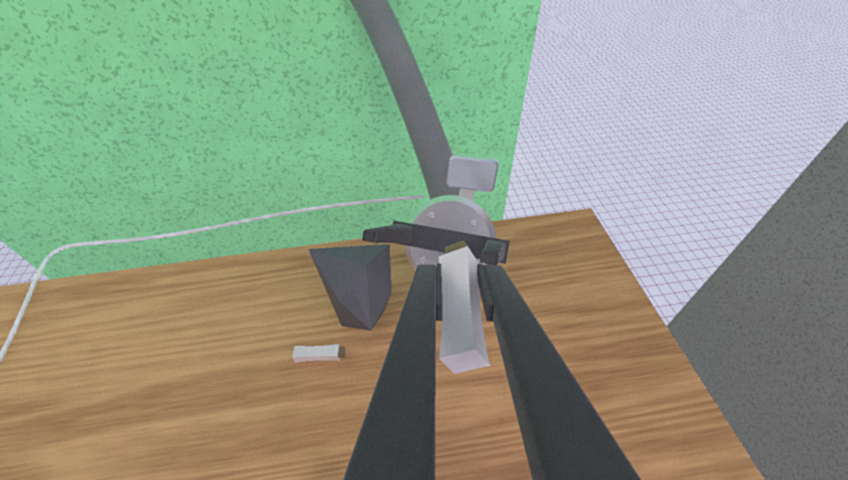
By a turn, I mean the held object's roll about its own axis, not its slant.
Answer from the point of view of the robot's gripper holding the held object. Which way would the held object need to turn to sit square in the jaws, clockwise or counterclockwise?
clockwise
